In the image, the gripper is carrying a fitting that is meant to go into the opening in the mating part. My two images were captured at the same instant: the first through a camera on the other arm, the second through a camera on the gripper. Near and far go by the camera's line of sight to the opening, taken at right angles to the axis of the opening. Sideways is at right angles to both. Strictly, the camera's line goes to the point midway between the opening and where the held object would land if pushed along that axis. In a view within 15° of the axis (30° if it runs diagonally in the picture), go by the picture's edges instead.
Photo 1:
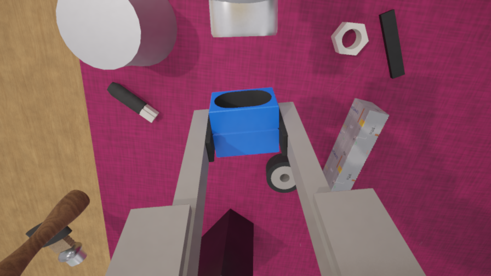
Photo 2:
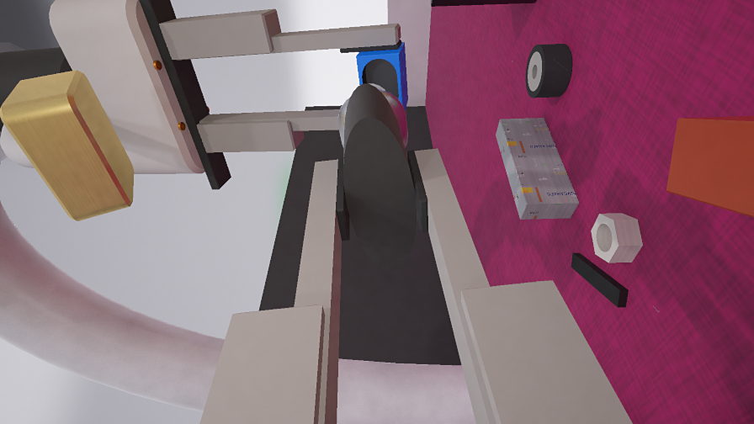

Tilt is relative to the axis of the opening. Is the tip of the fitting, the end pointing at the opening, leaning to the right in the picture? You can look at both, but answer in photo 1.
No

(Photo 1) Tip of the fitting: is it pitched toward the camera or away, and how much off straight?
Toward, 12°

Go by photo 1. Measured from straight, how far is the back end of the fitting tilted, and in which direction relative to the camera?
12°, away from the camera

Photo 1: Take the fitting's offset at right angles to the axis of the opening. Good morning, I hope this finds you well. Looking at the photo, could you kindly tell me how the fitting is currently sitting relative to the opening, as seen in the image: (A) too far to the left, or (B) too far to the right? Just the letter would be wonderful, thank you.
B

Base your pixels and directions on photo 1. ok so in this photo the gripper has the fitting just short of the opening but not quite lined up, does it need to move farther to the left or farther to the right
farther to the left
